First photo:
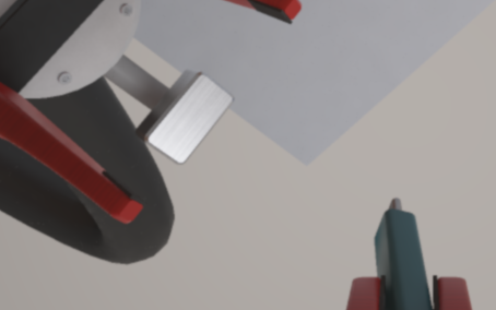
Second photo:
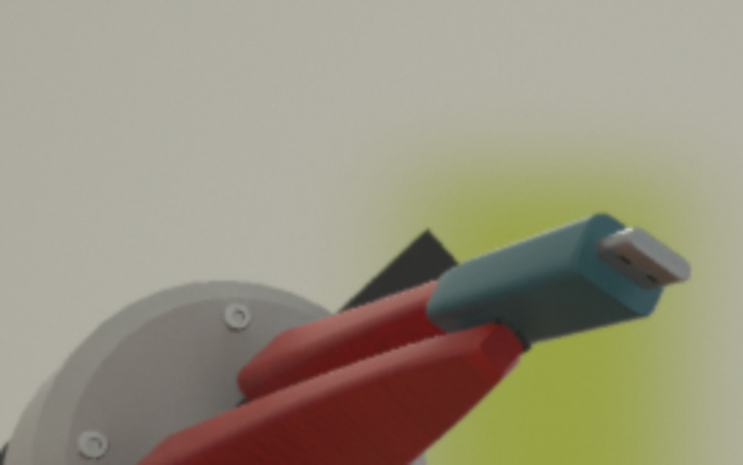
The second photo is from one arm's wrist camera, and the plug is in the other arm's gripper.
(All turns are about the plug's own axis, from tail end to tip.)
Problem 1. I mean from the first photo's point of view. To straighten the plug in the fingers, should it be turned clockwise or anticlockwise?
anticlockwise

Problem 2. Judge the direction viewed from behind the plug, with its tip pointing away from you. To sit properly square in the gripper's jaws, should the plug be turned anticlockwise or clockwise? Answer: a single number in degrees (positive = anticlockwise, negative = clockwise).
+19

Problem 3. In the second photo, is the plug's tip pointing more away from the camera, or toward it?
toward
